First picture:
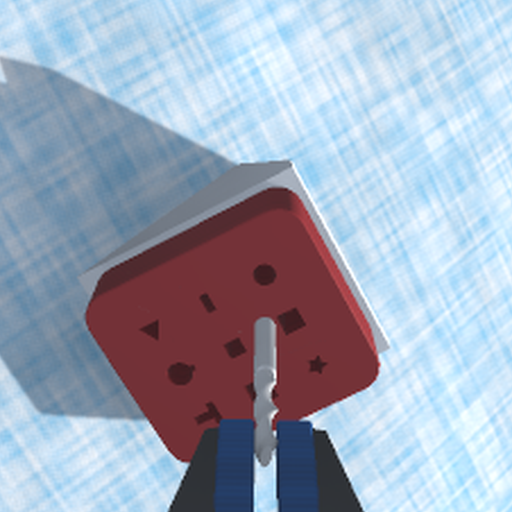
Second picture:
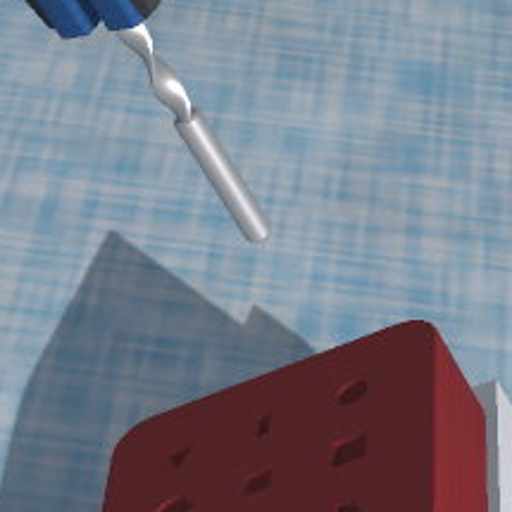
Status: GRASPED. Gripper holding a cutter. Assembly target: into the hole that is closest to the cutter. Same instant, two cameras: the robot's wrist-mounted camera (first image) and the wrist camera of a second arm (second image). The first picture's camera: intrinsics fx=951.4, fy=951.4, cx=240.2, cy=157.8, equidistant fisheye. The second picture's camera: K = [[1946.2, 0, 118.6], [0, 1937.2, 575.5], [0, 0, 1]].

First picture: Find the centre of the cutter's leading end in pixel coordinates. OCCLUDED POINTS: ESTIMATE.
[264, 325]

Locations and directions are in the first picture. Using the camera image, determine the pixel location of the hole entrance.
[264, 274]

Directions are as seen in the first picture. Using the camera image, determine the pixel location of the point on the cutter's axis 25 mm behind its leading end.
[265, 378]

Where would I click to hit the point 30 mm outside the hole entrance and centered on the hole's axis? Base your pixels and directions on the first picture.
[265, 324]

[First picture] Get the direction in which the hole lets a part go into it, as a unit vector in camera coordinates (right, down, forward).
[0.02, -0.25, 0.97]

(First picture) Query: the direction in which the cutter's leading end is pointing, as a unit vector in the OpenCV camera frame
[0.02, -0.25, 0.97]

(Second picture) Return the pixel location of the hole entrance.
[352, 392]

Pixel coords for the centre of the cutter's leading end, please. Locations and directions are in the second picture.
[260, 235]

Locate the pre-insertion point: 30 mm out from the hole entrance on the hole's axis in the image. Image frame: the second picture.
[268, 259]

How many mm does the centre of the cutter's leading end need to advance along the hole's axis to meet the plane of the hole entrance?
33.8 mm

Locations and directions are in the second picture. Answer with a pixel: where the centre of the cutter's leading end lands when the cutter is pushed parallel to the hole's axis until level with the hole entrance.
[355, 386]

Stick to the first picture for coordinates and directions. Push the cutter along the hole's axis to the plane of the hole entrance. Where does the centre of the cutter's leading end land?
[264, 269]

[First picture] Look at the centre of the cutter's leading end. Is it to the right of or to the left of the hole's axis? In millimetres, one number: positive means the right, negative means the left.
-0.1

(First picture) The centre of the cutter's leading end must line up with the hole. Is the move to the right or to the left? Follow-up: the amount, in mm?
0.1 mm right

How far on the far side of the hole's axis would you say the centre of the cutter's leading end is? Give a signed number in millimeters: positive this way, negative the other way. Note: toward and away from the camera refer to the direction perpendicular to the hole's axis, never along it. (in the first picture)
-1.4

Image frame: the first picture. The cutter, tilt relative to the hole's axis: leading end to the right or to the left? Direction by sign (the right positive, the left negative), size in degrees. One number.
0.0

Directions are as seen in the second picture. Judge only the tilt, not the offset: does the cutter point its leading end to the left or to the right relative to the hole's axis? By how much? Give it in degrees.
0.0°
